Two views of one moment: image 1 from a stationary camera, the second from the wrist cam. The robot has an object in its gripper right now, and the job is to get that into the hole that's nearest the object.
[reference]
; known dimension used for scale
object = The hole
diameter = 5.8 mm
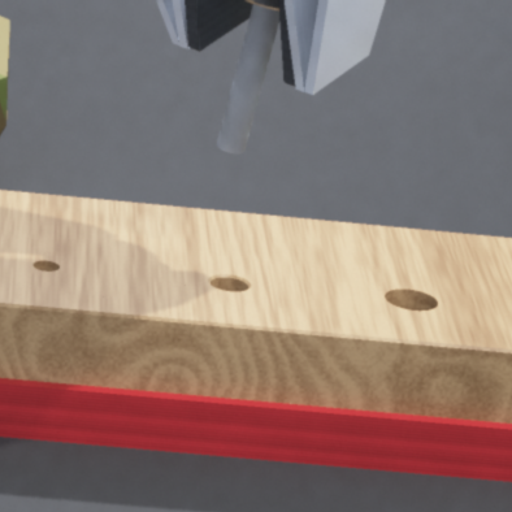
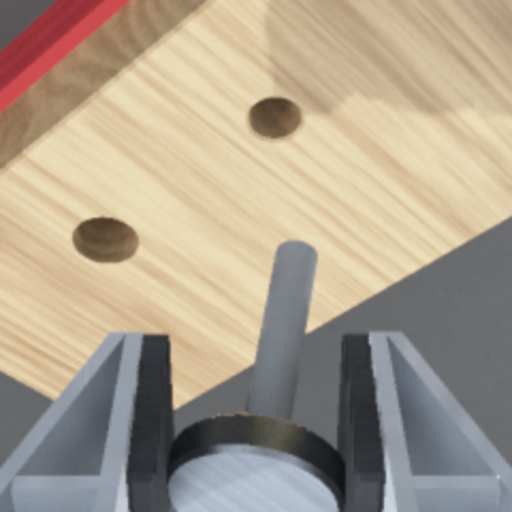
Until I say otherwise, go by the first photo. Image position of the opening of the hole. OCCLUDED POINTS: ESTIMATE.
(229, 282)
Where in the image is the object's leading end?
(230, 146)
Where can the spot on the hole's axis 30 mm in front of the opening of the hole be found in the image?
(255, 92)
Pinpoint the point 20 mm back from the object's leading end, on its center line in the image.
(264, 21)
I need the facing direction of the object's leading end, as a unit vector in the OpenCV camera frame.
[-0.21, 0.82, 0.54]
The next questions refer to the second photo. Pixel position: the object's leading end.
(296, 255)
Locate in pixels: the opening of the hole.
(274, 120)
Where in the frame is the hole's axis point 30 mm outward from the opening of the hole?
(277, 334)
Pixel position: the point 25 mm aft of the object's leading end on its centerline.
(259, 465)
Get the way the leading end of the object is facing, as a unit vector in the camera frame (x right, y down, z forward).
[0.15, -0.82, 0.56]
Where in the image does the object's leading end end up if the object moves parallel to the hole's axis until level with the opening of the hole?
(293, 108)
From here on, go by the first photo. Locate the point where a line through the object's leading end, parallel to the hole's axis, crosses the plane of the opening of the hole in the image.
(212, 281)
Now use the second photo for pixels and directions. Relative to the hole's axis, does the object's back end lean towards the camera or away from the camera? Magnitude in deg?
0 deg
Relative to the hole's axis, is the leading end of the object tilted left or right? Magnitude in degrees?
right, 9 deg
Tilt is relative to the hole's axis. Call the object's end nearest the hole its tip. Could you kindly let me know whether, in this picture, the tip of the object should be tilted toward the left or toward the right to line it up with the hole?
The tip should be tilted toward the left.
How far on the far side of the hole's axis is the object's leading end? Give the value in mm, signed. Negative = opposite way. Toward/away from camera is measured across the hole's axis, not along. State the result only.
-1.6
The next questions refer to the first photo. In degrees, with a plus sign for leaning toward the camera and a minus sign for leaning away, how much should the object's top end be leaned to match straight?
-5°
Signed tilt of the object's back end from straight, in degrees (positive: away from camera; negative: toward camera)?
-5°
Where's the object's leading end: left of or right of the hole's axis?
left
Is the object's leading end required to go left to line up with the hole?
no
